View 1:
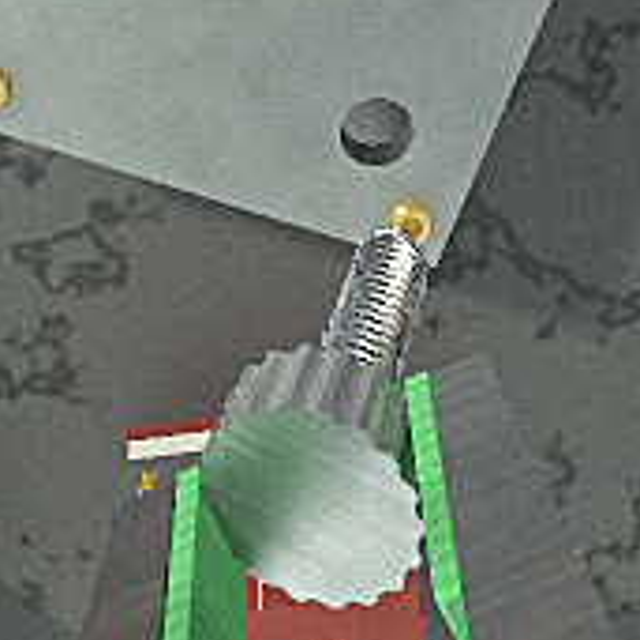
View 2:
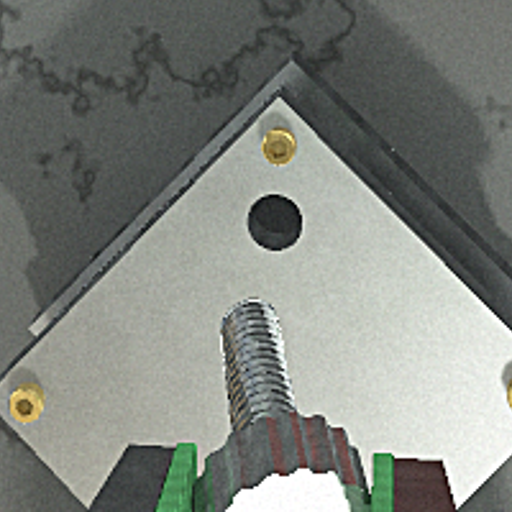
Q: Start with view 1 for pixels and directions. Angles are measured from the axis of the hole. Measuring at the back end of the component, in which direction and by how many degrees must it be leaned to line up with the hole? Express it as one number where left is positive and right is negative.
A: -18°
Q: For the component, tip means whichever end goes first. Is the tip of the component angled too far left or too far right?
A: Too far right
